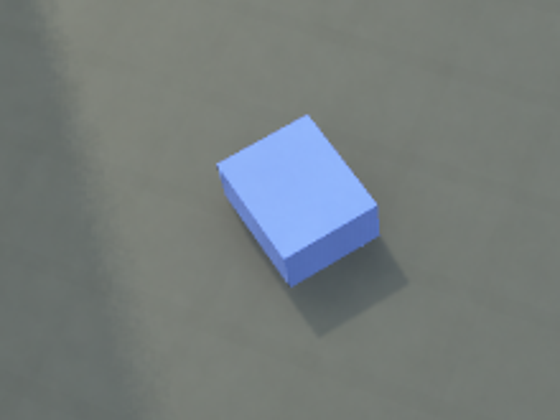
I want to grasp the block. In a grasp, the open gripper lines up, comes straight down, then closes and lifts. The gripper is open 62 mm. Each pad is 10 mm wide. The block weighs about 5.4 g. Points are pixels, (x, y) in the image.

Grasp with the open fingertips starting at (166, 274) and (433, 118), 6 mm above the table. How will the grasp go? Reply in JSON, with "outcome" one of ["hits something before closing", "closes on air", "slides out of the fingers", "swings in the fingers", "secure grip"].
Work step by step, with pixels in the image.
Way in: clear.
The fingers overlap it by 6 mm from their tips.
Width at the pads: 20 mm
Once gripped, the pads press on it head-on.
Weight: about 5.4 g
Center of mass: (299, 200), 1 mm horizontally from the middle of where it's gripped
The pads can hold that.
Answer: {"outcome": "secure grip"}
